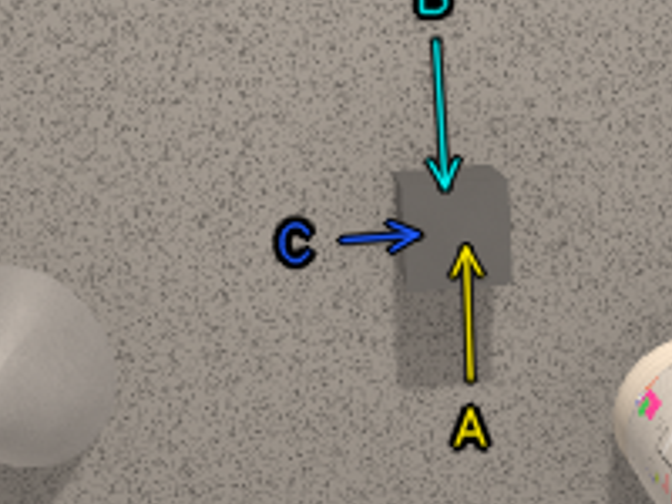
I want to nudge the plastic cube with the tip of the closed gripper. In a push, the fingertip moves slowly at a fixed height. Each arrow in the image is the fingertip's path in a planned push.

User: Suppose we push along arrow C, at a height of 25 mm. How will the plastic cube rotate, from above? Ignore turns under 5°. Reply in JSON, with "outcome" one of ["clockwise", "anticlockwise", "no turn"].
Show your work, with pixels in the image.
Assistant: The push goes from (341, 240) to (417, 234).
In the image, it goes mostly right.
The center of mass is at (450, 225). Projected to the push's height, it's at (455, 233).
The push's line passes through the center of mass.
Pushing right, through the center of mass, slides it with almost no turn.
Answer: {"outcome": "no turn"}
